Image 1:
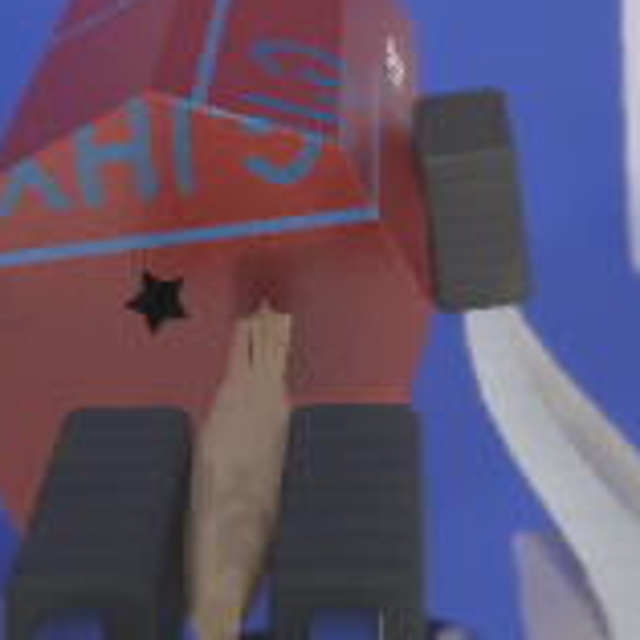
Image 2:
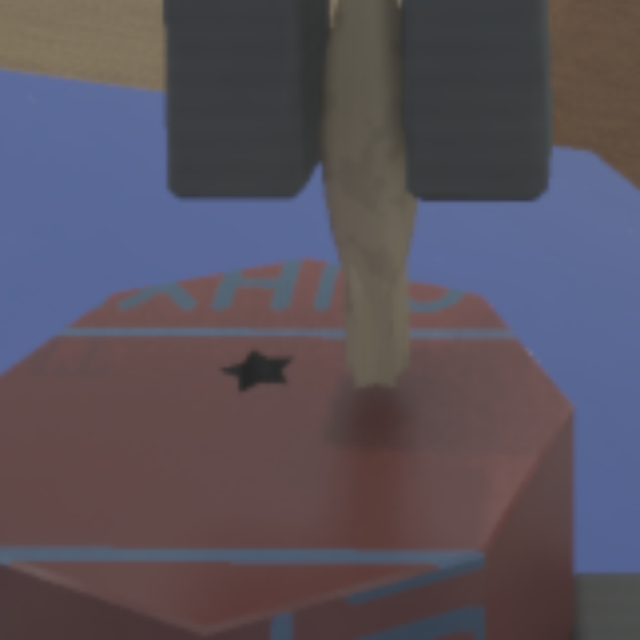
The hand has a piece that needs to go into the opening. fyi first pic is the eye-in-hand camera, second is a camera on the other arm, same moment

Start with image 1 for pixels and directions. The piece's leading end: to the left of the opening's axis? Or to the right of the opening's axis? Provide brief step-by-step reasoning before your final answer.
Tip at (265, 325), opening at (158, 301)
Gap along the axis ≈ 1.1 mm
Pushed straight in, it lands at (266, 316)
Its miss has a component of 109.2 px to the right
Scale that way ≈ 12.38 px/mm
Offset = 109.2 / 12.38 = 8.8 mm
Answer: Right
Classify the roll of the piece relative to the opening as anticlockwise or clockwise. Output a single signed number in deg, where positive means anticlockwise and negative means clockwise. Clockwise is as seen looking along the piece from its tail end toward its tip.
-17
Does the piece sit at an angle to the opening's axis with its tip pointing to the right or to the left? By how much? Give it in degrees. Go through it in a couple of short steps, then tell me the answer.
Tip at (265, 325)
20 mm back along its center line: (232, 527)
If it were straight, that would be at (243, 534)
The difference has a component of 12.0 px to the left
At about 15.28 px/mm, that's 12.0 / 15.28 = 0.8 mm
Its tail end leans asin(0.8 / 20) = 2° that way, so its tip points to the right
Answer: Right, 2°
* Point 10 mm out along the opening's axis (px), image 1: (137, 392)
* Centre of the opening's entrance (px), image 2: (258, 370)
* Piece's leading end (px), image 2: (377, 373)
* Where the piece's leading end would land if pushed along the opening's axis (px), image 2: (377, 390)
